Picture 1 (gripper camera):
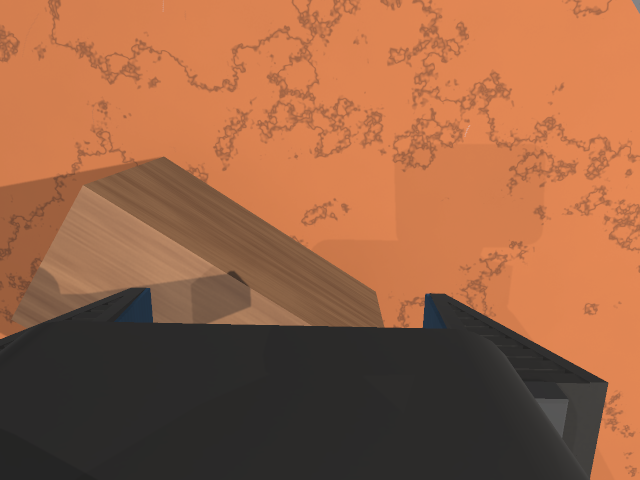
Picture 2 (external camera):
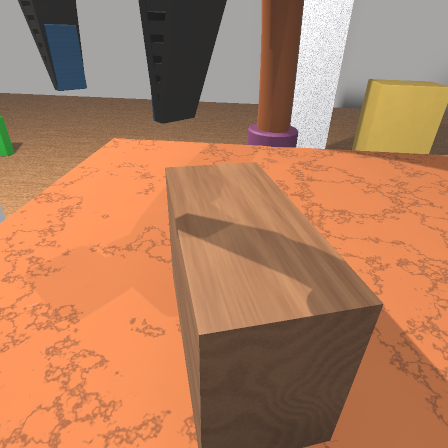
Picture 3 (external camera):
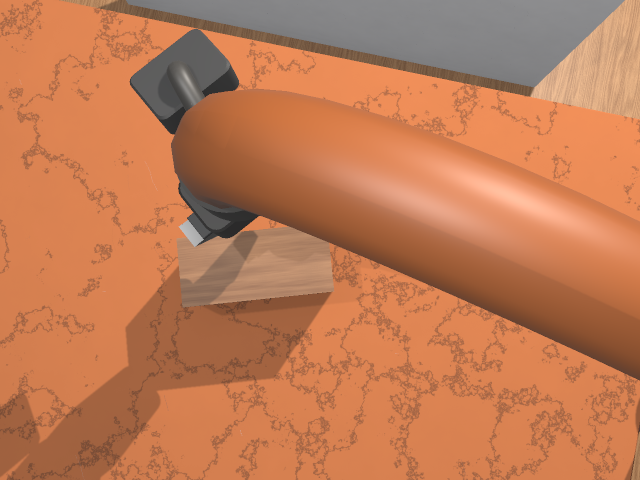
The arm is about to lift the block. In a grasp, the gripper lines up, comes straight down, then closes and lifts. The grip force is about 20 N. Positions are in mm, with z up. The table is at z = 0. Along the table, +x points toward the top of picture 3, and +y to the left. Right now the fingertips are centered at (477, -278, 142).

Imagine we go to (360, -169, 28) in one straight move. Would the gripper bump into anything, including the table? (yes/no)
yes
